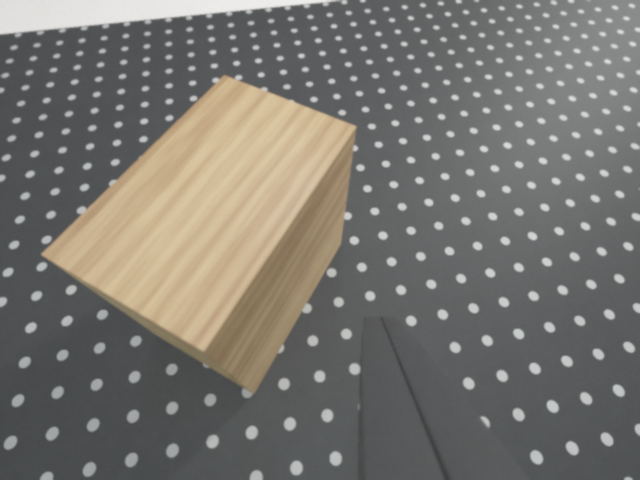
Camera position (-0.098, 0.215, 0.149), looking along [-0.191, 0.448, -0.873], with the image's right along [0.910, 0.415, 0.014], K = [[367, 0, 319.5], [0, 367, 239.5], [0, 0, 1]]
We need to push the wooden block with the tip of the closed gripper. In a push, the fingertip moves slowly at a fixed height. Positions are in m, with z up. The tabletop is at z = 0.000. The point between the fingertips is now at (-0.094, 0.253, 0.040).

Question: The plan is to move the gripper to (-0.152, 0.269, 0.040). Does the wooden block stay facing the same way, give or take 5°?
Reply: No

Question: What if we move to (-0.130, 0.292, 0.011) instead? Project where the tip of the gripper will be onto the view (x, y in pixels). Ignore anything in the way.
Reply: (321, 227)

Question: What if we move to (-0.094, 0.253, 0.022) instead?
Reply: (371, 338)

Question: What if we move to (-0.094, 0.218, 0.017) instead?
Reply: (330, 441)

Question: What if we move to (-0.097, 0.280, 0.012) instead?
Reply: (382, 279)
